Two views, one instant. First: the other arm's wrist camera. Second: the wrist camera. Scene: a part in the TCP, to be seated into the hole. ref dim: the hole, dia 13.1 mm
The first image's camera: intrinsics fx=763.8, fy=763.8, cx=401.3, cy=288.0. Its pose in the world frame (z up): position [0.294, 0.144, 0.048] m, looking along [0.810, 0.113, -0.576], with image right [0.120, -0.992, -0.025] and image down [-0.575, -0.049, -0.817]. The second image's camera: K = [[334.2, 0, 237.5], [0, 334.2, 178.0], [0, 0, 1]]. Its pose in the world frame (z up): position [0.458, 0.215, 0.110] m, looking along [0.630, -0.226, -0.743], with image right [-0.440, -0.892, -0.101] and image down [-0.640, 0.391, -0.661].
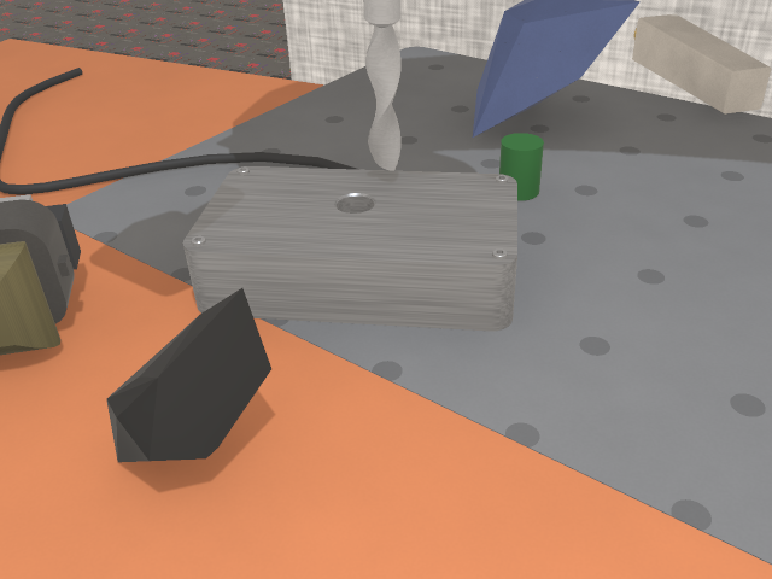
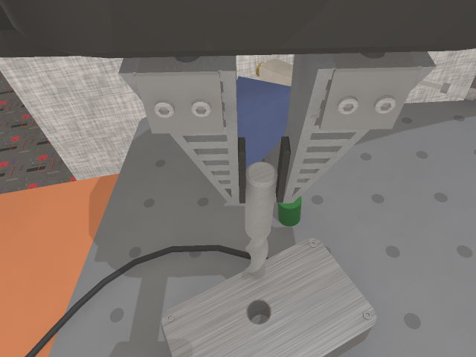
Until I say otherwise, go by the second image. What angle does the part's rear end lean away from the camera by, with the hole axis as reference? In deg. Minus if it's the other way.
-5
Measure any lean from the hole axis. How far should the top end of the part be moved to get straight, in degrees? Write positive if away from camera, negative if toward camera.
+5°
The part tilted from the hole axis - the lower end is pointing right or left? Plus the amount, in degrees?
left, 4 deg
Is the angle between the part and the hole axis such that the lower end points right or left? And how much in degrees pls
left, 4 deg
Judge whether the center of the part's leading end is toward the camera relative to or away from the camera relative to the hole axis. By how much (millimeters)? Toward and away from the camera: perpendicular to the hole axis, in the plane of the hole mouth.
away, 20.1 mm
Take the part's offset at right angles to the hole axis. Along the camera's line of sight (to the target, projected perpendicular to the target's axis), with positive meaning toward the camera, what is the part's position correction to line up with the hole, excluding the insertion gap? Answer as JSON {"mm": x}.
{"mm": 20.1}
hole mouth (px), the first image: (355, 203)
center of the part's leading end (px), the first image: (384, 163)
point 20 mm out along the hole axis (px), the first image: (351, 149)
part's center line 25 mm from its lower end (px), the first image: (383, 100)
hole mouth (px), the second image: (258, 311)
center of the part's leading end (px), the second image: (255, 272)
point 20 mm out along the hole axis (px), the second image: (256, 297)
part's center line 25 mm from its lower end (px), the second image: (256, 254)
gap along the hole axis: 6.4 mm
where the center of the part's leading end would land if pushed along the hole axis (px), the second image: (255, 277)
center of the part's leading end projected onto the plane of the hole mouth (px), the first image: (385, 179)
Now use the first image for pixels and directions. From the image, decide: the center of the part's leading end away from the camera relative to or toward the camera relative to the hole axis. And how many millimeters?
away, 16.7 mm
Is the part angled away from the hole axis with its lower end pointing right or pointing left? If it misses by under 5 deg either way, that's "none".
none
